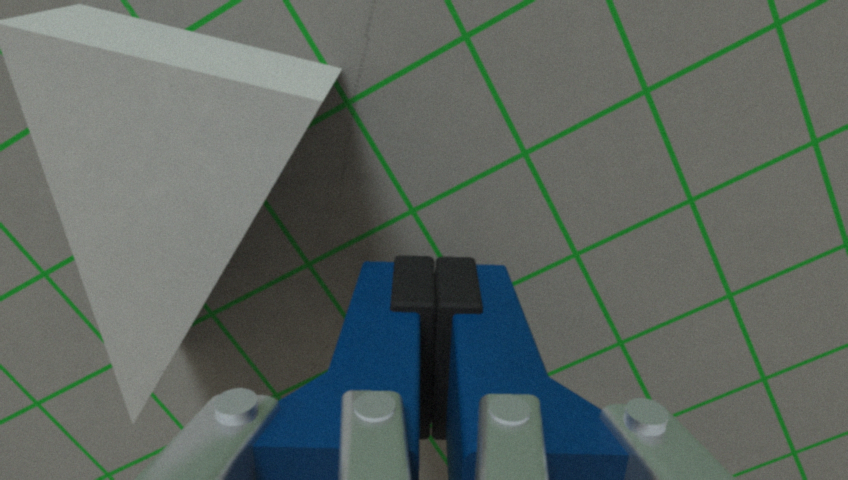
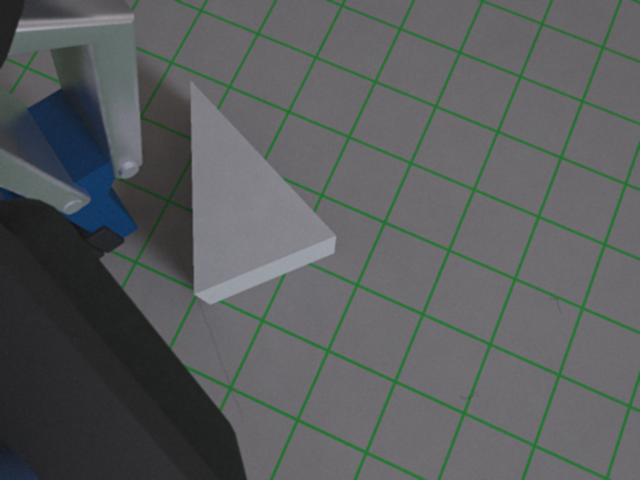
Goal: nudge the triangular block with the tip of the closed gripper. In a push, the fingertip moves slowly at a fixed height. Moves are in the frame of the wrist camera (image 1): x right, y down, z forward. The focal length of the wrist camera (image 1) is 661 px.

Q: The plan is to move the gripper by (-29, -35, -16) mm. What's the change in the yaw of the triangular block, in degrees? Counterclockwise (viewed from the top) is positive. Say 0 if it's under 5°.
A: 32

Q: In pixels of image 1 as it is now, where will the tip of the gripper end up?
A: (237, 98)

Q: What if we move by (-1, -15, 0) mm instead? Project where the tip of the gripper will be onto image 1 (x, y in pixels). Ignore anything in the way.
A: (427, 233)
